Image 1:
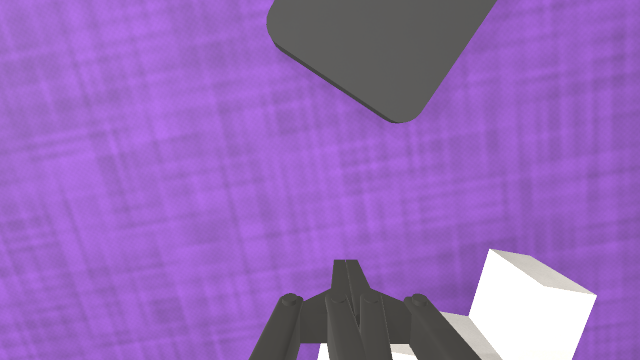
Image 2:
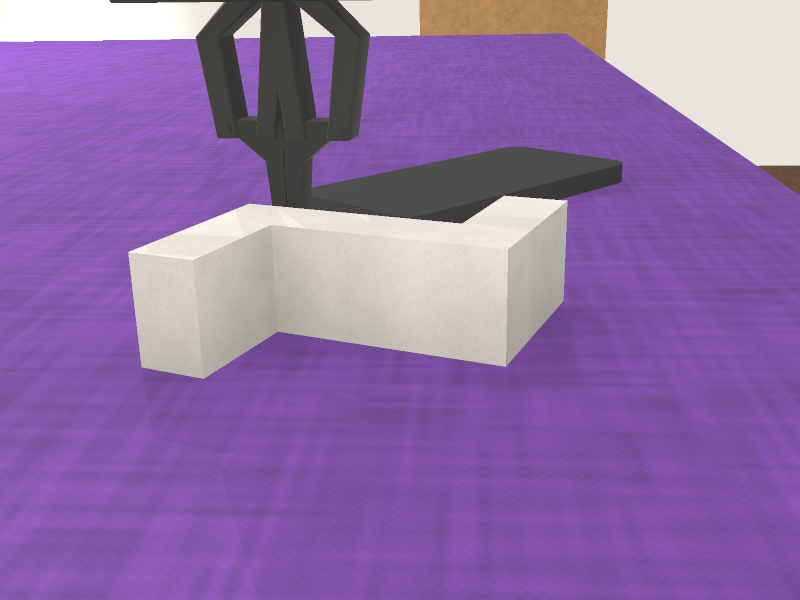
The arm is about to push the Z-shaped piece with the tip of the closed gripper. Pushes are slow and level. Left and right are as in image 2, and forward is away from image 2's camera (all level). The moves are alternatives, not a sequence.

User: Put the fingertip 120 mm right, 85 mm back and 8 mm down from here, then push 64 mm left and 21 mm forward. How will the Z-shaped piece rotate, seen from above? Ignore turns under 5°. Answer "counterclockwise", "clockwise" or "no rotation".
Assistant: no rotation

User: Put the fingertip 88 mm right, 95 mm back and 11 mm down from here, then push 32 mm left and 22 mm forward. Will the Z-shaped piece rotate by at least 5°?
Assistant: No

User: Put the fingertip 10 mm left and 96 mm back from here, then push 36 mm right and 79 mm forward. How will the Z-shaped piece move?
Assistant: It slides, and turns clockwise by about 35° (seen from above).

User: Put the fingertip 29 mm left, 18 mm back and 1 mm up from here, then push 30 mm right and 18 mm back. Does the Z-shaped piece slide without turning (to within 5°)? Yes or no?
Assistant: Yes

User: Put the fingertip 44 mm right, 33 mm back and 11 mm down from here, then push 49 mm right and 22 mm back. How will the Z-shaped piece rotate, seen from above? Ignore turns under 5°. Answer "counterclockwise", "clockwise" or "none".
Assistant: clockwise

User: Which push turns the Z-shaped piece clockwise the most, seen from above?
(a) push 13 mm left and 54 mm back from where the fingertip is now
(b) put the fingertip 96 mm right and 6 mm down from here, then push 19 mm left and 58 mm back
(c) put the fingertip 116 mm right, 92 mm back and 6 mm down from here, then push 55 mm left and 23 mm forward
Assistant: (b)

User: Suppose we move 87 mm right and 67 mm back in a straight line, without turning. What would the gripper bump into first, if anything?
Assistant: The Z-shaped piece
